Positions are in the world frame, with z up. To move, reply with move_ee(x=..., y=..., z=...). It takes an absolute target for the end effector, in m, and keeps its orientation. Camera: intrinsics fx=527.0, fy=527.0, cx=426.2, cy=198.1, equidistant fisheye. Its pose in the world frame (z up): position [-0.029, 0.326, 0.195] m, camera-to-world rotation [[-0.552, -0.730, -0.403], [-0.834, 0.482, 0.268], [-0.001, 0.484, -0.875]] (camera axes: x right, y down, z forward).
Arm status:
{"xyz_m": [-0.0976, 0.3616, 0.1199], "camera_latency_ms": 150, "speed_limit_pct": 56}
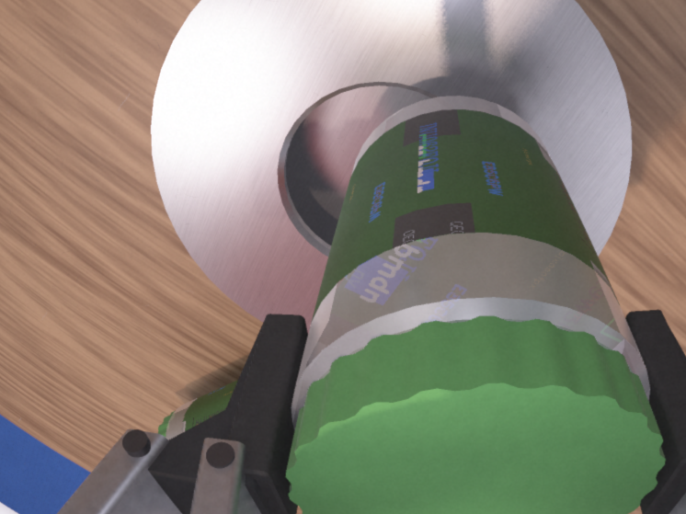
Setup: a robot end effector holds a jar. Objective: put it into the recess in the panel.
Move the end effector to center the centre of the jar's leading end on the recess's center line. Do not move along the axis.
move_ee(x=-0.0922, y=0.3865, z=0.1199)

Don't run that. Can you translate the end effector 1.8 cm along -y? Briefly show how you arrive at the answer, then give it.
Now at [-0.0976, 0.3616, 0.1199]
Move by [0.0000, -0.0180, 0.0000]
x: -0.0976 + 0.0000 = -0.0976
y: 0.3616 - 0.0180 = 0.3436
z: 0.1199 + 0.0000 = 0.1199
Answer: move_ee(x=-0.0976, y=0.3436, z=0.1199)
